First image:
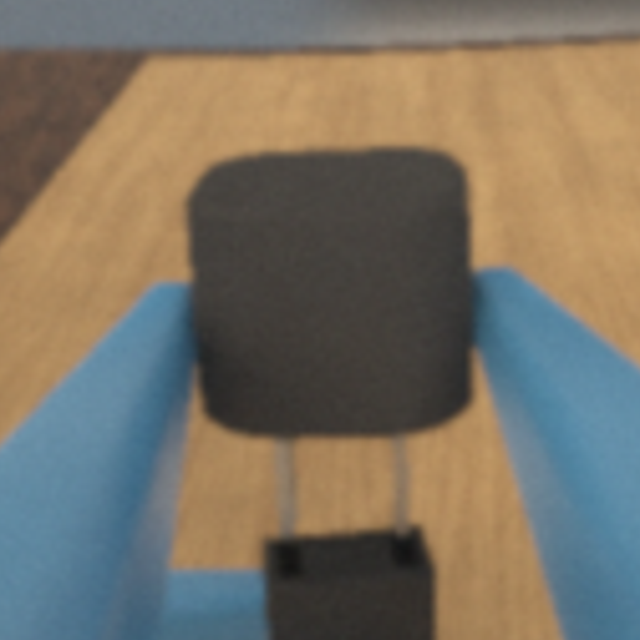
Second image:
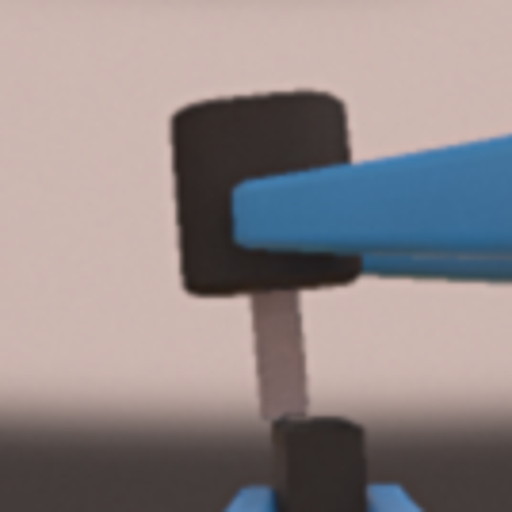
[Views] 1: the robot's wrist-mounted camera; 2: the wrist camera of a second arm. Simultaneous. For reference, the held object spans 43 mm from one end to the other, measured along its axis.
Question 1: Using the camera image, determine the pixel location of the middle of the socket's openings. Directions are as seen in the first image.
(346, 554)
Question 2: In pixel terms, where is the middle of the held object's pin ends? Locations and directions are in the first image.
(345, 525)
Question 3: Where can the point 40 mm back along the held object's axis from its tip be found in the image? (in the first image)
(329, 204)
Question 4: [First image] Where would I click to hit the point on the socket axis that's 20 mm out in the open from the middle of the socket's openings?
(341, 406)
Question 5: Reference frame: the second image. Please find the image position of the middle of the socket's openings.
(314, 422)
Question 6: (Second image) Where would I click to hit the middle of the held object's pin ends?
(286, 413)
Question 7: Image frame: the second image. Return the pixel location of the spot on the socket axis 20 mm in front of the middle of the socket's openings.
(307, 283)
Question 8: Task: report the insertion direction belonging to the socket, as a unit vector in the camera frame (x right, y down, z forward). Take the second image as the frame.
[0.05, 0.97, -0.25]
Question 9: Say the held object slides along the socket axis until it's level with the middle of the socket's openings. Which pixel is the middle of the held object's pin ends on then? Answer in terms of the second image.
(287, 423)
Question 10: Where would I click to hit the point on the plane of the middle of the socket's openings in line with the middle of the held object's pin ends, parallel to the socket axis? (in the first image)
(345, 536)
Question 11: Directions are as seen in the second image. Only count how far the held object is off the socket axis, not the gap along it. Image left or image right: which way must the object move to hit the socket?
Image right
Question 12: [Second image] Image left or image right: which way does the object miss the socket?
Image left
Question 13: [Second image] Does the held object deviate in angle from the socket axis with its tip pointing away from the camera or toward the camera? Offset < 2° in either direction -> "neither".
neither
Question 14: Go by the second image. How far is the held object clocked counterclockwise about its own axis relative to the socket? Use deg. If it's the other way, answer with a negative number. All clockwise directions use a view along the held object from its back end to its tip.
-9
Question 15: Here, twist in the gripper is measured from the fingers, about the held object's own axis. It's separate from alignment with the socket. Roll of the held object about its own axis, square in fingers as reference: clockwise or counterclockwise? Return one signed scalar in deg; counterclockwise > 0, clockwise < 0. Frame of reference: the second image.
-5
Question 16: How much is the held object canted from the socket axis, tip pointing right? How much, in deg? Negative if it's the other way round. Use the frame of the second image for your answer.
+2
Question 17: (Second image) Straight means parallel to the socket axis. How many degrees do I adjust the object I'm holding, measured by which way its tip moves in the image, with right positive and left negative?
-2°
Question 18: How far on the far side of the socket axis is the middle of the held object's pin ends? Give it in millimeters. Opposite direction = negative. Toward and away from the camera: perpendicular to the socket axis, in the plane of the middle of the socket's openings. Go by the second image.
-0.1
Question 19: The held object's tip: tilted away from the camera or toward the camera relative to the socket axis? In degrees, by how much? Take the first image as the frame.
Toward, 2°
